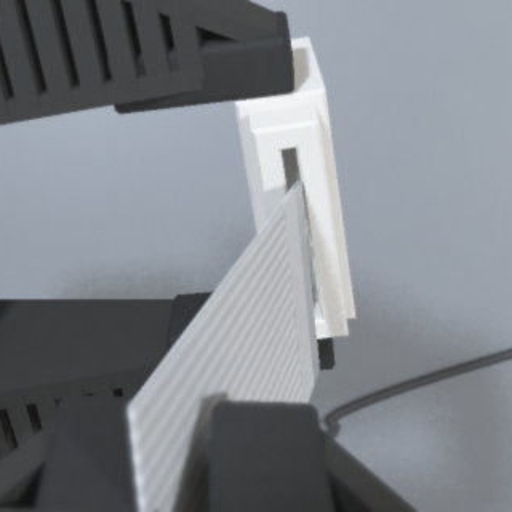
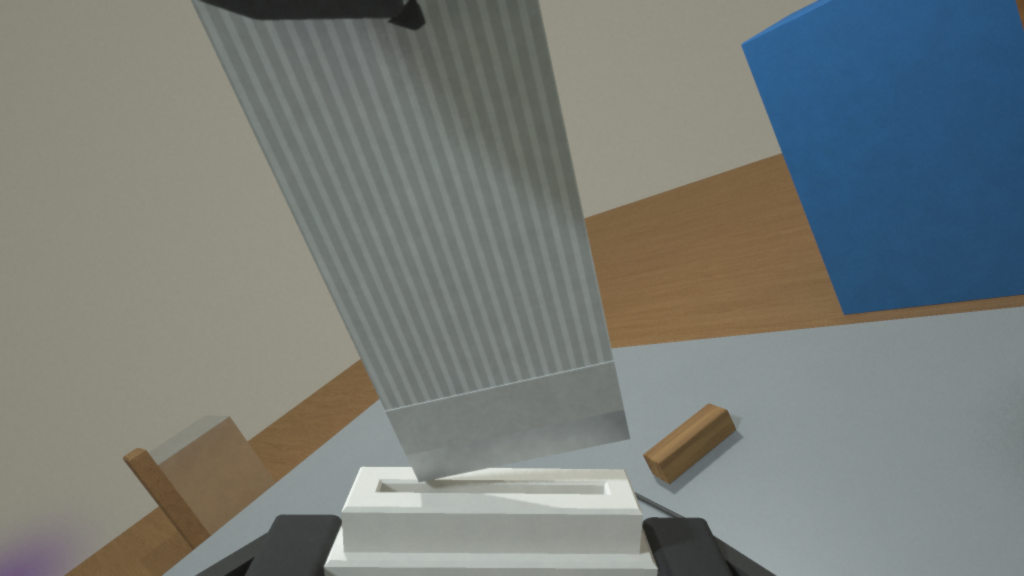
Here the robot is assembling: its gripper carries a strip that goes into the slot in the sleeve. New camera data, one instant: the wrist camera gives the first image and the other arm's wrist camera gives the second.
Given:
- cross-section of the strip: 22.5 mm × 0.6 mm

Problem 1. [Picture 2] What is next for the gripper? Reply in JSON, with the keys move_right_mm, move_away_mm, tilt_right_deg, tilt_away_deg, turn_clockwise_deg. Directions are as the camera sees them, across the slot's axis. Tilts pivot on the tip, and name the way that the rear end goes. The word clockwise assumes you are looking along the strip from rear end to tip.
{"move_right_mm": -2.9, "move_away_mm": -0.1, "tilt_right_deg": 16, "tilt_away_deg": 14, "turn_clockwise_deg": -1}

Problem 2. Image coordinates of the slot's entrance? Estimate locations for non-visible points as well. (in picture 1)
(302, 238)

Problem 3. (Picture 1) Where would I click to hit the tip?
(308, 275)

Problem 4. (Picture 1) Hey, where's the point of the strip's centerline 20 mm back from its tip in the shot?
(272, 347)

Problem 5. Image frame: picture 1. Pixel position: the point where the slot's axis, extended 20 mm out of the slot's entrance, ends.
(322, 350)

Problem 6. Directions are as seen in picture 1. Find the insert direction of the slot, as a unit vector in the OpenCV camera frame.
[0.01, -0.35, 0.94]

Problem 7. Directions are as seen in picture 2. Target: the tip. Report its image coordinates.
(522, 459)

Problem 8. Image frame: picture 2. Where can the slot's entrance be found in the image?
(493, 486)

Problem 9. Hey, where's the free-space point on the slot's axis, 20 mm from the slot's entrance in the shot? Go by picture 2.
(497, 303)

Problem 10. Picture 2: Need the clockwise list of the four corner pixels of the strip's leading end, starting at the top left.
(423, 477), (625, 436), (626, 439), (422, 481)

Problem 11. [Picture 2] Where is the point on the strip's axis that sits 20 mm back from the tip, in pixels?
(467, 296)

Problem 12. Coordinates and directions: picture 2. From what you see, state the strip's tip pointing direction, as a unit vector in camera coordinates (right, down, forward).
[0.25, 0.85, 0.47]

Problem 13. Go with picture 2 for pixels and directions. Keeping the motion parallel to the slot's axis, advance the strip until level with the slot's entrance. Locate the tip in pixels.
(521, 486)

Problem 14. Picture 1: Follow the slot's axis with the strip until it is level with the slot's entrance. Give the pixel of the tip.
(305, 259)

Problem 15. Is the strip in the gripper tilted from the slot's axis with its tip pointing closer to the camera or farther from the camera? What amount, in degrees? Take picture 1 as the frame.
16.9° farther

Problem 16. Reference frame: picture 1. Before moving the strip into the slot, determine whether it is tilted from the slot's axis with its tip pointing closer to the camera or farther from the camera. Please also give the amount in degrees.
16.9° farther
